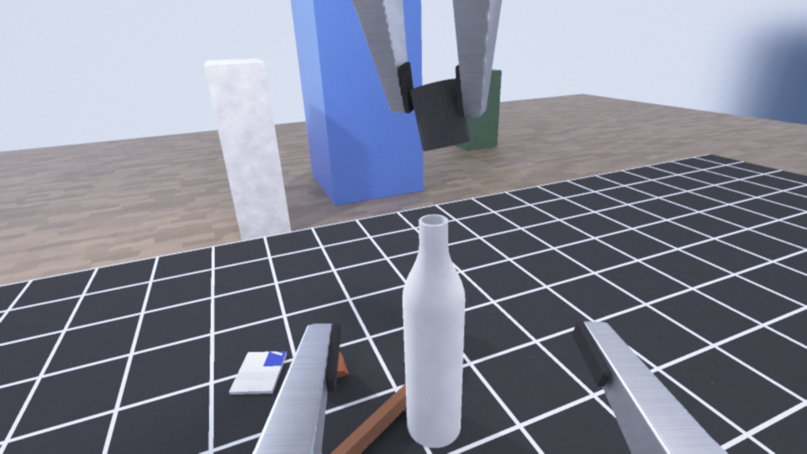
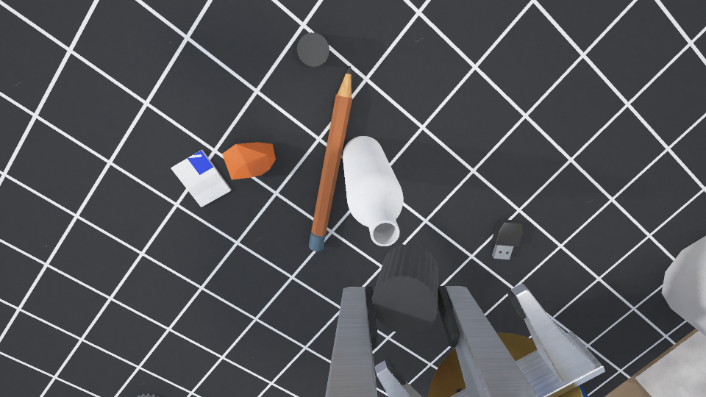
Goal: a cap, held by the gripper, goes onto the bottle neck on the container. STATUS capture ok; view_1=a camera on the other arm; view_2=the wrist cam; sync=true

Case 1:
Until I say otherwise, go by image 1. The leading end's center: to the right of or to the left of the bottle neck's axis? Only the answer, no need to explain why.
right

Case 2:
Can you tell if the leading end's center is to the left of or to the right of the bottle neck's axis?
right

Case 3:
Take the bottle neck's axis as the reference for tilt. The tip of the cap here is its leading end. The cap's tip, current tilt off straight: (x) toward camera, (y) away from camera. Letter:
x

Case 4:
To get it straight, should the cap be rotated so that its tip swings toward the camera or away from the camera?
Away from the camera

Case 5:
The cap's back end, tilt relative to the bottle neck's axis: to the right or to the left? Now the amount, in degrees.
12° left

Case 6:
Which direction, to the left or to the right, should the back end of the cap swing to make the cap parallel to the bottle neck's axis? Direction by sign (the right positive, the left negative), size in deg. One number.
12

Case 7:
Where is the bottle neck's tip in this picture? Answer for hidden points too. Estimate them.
[433, 220]

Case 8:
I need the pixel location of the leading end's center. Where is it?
[446, 146]

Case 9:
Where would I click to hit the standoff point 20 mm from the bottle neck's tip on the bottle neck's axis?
[433, 171]

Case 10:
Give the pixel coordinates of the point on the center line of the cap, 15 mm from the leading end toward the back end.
[438, 104]

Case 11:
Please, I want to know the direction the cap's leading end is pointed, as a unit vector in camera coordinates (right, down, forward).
[0.22, 0.95, 0.20]

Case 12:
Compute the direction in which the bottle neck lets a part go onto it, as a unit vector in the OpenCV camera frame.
[0.03, 0.91, 0.42]

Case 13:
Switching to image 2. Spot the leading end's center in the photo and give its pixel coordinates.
[410, 269]

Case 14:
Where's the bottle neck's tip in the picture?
[385, 233]

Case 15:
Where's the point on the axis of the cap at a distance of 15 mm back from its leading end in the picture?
[406, 292]

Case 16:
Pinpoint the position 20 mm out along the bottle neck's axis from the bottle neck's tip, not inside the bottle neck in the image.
[392, 260]

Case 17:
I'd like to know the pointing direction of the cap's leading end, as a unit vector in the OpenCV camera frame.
[0.21, -0.27, 0.94]

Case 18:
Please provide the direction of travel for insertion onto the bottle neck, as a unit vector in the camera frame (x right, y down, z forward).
[-0.05, -0.37, 0.93]

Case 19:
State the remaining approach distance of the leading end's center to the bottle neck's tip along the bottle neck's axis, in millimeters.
29.2 mm

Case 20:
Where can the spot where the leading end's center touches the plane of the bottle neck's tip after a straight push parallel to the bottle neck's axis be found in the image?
[395, 228]

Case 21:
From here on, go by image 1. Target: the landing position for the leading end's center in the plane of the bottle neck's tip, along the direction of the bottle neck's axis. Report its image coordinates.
[445, 219]
